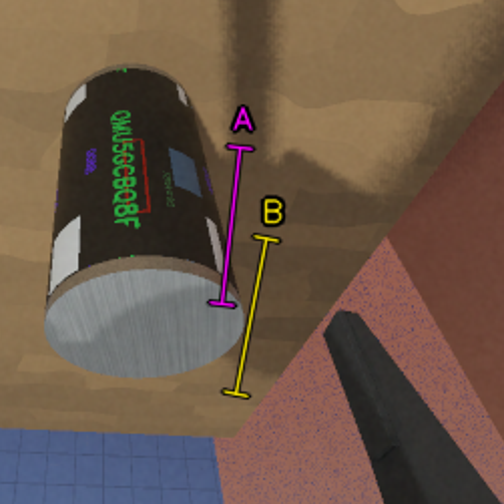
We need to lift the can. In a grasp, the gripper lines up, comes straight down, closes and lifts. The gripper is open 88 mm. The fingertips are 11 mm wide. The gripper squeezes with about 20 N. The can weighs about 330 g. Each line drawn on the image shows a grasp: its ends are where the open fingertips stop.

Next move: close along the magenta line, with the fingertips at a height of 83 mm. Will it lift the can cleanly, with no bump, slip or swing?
No.
